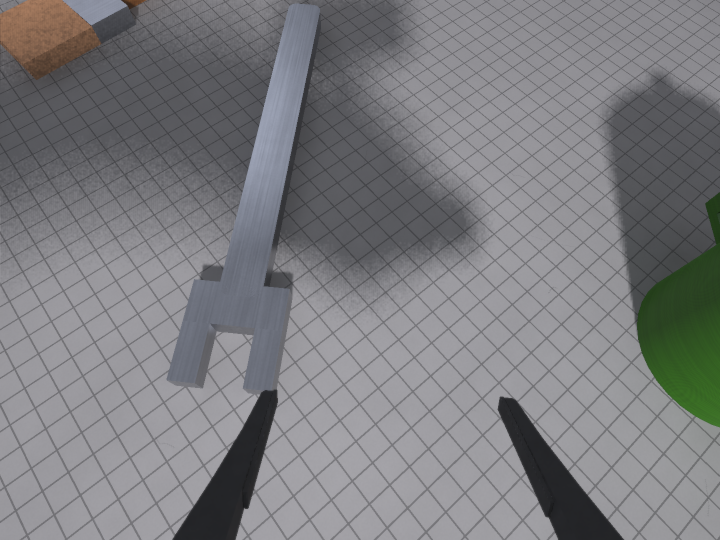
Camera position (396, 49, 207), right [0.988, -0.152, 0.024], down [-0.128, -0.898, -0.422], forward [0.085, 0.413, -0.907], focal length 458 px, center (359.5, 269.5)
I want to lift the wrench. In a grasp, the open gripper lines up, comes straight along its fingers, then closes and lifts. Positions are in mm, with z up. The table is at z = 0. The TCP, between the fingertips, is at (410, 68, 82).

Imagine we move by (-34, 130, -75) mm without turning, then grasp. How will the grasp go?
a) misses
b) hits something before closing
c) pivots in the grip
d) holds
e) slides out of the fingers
d

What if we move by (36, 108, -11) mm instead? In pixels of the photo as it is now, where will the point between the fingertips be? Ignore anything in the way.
(426, 111)

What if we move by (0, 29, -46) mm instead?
(365, 343)

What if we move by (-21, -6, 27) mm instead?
(303, 424)

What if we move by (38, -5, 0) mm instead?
(529, 398)

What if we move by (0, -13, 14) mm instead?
(403, 444)

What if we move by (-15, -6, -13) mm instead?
(336, 437)

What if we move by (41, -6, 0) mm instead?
(543, 399)

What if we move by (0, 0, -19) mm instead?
(383, 409)
